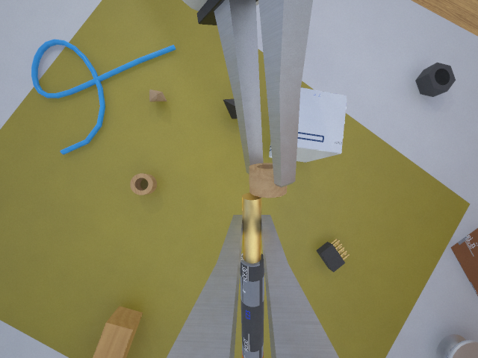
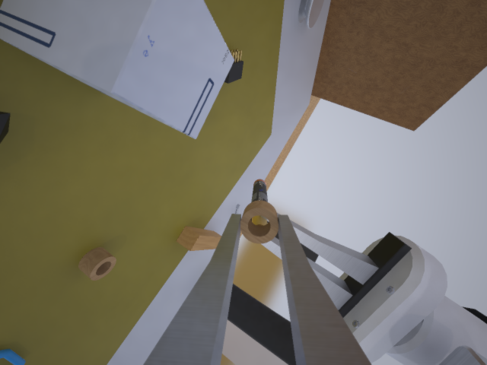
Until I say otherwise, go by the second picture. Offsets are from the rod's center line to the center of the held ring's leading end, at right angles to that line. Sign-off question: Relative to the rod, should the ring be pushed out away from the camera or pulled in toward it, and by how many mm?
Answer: Out away from the camera, 11.3 mm
